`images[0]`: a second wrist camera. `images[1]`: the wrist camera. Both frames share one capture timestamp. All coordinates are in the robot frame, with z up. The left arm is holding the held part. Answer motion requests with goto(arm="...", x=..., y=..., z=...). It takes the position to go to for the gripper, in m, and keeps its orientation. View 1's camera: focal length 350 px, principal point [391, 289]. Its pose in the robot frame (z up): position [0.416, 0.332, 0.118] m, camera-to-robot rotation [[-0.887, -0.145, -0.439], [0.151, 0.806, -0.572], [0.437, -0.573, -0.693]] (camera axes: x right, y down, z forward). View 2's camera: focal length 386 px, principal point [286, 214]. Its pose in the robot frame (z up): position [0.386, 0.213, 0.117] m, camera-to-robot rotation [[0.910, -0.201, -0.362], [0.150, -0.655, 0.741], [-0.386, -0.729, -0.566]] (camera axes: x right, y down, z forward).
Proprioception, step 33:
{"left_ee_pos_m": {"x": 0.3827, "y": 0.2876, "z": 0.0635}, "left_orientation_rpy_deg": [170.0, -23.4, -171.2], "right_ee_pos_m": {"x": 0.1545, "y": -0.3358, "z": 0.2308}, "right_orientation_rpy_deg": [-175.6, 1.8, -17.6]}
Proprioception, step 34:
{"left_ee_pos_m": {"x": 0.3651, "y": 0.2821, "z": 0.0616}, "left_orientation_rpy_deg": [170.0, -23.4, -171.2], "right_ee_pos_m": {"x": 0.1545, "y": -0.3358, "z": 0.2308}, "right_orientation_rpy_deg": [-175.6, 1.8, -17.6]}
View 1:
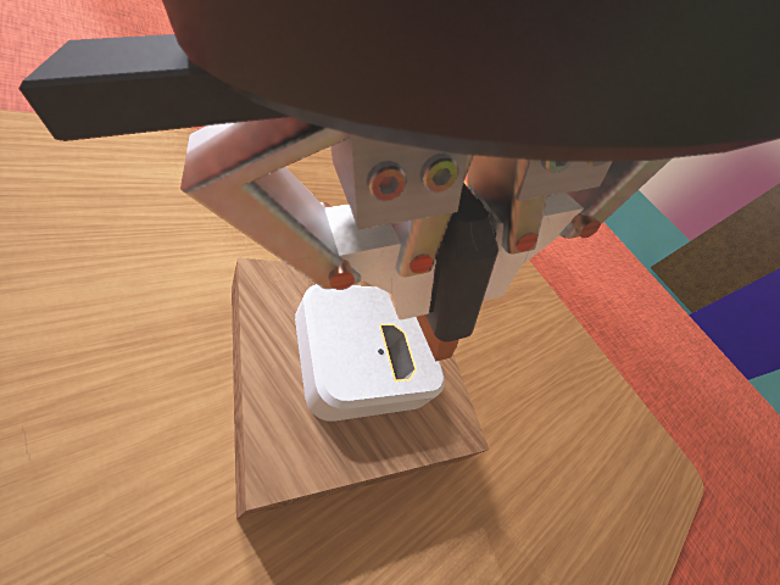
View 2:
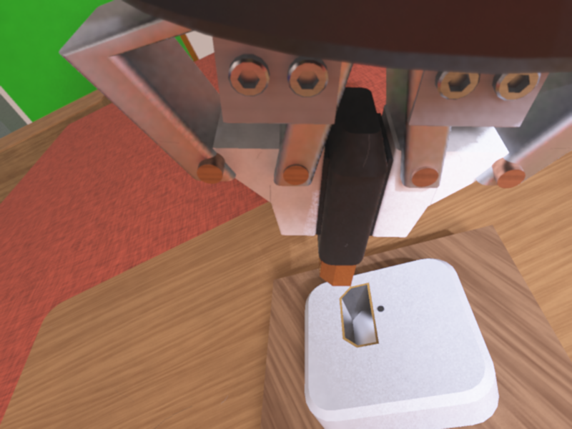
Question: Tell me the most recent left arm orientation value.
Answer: [170.0, -23.4, -171.2]

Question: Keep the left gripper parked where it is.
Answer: goto(arm="left", x=0.3651, y=0.2821, z=0.0616)

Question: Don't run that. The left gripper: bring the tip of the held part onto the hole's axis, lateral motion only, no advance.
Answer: goto(arm="left", x=0.3658, y=0.2780, z=0.0616)
